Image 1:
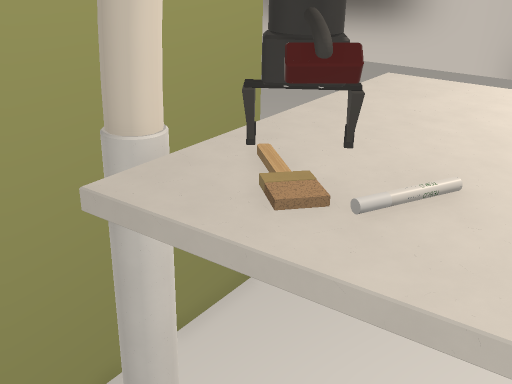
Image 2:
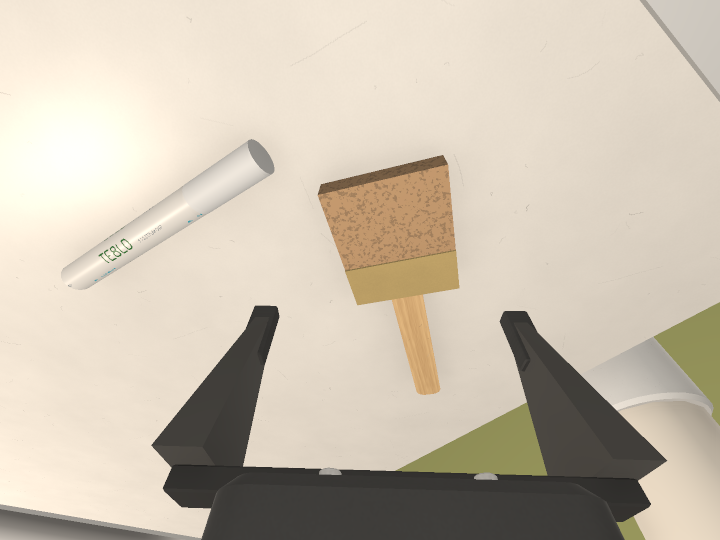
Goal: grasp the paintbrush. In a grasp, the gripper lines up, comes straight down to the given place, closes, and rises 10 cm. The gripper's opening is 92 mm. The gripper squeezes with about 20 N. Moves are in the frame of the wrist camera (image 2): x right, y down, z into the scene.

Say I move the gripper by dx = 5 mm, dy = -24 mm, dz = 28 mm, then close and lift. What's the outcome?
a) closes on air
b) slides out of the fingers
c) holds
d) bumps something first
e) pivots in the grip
a

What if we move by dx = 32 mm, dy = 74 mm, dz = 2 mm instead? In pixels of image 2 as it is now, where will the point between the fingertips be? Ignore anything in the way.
(465, 488)

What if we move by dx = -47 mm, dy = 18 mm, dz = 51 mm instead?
(299, 332)
